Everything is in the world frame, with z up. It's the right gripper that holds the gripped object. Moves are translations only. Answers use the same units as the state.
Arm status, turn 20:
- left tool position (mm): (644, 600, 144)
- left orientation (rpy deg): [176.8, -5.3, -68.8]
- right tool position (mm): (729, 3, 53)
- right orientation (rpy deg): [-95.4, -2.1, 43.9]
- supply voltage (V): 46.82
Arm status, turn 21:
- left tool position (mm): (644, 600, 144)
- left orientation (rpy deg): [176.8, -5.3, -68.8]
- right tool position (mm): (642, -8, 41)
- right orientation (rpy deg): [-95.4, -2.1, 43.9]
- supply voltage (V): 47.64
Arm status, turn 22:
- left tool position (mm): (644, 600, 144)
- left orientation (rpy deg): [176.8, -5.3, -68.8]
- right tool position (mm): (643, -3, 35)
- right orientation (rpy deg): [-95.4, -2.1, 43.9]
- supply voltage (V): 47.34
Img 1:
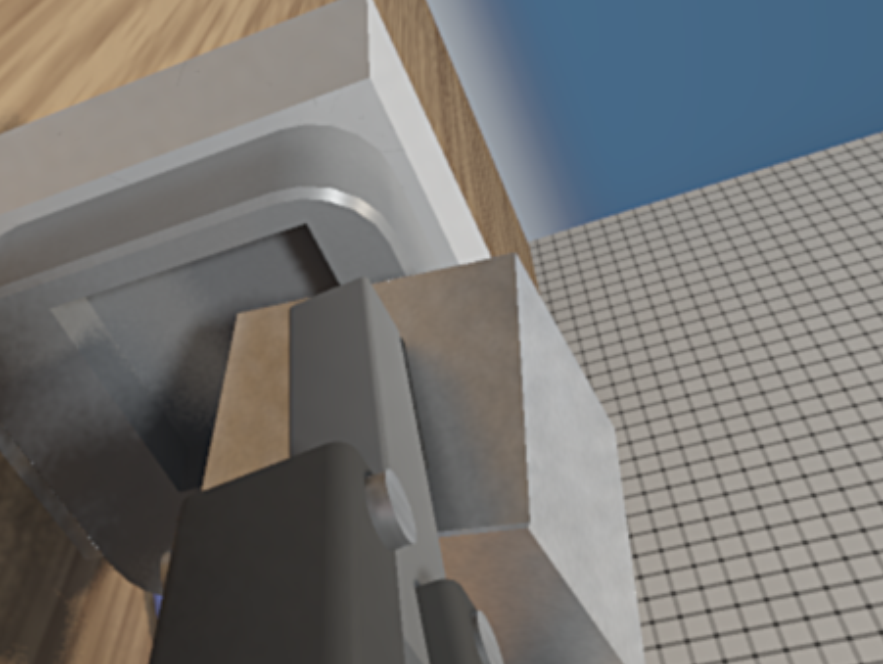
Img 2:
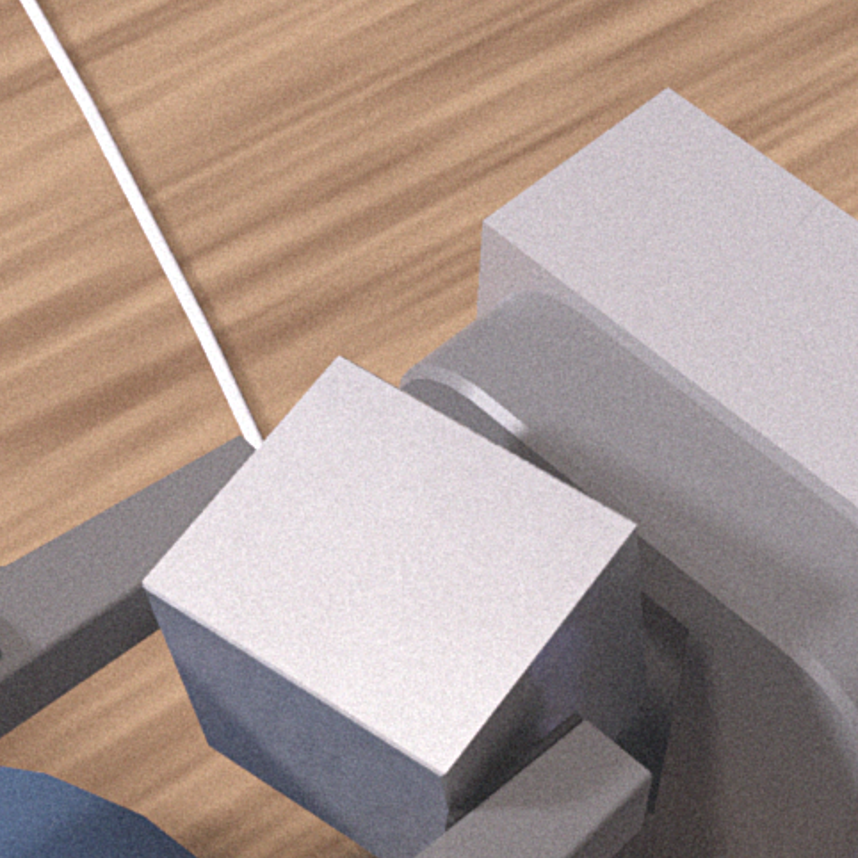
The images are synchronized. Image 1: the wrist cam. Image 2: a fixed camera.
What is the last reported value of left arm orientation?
[176.8, -5.3, -68.8]
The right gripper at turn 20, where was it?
(729, 3, 53)
